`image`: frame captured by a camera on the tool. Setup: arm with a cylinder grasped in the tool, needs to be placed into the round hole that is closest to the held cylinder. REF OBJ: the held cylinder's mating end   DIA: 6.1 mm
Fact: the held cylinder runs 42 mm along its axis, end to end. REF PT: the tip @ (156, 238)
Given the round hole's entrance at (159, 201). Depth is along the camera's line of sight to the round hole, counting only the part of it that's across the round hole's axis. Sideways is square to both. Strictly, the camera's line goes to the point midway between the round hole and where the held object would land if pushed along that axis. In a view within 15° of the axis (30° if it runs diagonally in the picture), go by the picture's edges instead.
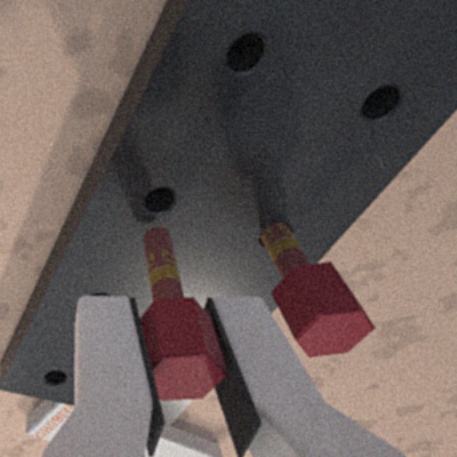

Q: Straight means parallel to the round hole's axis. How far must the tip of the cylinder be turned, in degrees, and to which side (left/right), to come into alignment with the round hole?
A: 4 degrees, left
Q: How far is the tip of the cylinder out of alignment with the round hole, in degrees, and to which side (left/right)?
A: 4 degrees, right
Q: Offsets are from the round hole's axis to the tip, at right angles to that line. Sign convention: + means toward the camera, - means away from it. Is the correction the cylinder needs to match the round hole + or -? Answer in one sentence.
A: The correction is +.
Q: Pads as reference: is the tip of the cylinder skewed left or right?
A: right
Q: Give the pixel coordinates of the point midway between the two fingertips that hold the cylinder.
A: (165, 314)
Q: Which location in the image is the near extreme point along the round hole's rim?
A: (155, 189)
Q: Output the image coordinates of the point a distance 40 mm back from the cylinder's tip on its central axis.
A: (182, 372)
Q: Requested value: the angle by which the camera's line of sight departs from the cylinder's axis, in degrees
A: 36 degrees
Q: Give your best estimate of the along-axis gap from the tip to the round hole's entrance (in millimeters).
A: 4 mm
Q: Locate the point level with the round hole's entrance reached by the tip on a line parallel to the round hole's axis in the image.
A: (153, 228)
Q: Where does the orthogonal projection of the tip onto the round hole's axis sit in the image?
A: (163, 211)
